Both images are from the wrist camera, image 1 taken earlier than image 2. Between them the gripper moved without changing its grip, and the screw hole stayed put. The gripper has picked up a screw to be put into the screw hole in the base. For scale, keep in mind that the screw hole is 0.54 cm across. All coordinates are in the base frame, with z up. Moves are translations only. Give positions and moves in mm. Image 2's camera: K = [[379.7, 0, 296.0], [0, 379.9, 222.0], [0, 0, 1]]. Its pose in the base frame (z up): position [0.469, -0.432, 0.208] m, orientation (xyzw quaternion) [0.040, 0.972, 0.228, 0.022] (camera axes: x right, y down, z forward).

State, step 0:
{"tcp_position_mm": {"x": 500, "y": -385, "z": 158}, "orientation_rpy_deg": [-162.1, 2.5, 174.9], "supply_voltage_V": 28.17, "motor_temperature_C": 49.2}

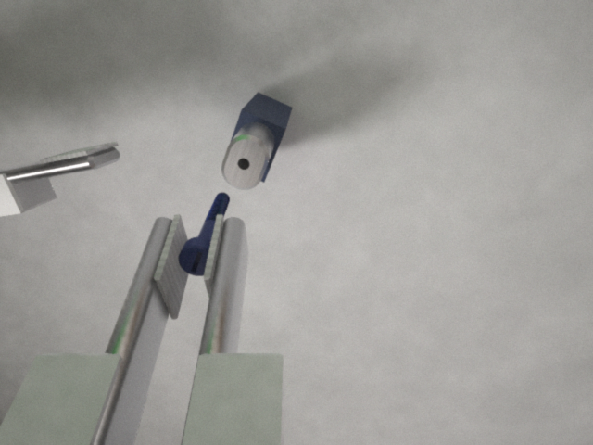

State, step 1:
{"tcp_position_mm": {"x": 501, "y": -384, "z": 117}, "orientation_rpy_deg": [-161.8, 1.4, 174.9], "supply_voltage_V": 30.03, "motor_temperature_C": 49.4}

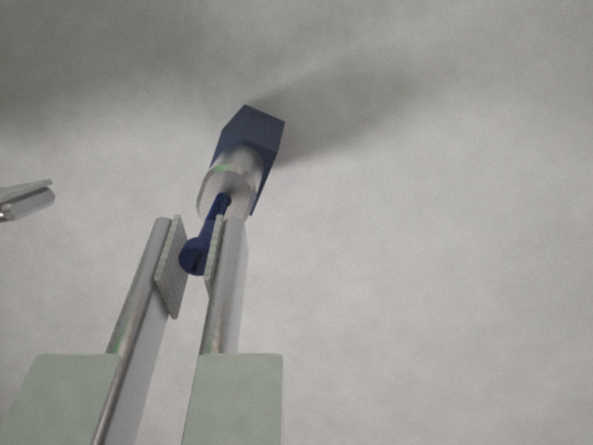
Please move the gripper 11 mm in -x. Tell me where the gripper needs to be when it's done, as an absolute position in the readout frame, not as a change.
{"x": 490, "y": -384, "z": 117}
